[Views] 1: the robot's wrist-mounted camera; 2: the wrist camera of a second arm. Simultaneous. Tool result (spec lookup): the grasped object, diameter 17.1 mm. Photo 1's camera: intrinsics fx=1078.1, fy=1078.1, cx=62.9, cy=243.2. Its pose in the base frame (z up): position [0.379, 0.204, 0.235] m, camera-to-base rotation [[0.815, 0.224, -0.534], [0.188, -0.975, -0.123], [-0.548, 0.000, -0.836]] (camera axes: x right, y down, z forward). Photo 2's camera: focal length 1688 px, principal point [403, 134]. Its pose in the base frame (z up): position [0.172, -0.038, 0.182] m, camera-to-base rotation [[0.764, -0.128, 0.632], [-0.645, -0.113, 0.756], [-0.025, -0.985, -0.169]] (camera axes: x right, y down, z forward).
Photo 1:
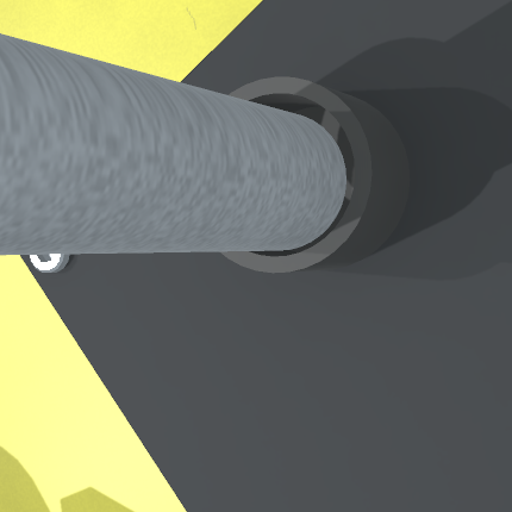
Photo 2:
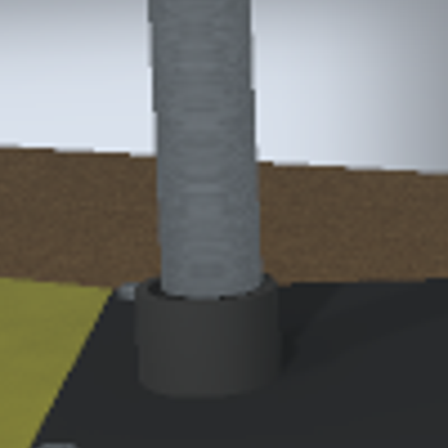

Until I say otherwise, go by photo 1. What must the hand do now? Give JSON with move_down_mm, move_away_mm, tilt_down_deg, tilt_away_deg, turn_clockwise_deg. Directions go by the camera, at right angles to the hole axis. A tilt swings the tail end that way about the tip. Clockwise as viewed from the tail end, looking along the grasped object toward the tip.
{"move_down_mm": -0.7, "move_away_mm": 0.7, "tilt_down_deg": 0, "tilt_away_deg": 0, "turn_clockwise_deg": 0}

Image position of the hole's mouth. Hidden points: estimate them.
[274, 175]

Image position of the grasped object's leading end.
[278, 181]

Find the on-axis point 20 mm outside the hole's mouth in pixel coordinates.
[203, 165]

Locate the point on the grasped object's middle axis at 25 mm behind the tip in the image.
[187, 170]

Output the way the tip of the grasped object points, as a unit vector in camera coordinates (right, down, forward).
[0.55, 0.00, 0.84]

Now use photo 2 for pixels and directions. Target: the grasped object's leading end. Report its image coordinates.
[212, 284]

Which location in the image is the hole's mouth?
[206, 285]

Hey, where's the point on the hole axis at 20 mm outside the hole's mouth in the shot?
[200, 171]

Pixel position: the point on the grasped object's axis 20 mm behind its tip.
[207, 170]

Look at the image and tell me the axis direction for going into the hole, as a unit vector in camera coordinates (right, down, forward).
[0.03, 0.99, 0.17]

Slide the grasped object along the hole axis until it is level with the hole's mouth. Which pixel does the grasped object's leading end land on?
[212, 285]

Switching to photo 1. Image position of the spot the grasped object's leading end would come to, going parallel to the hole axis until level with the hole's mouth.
[279, 181]
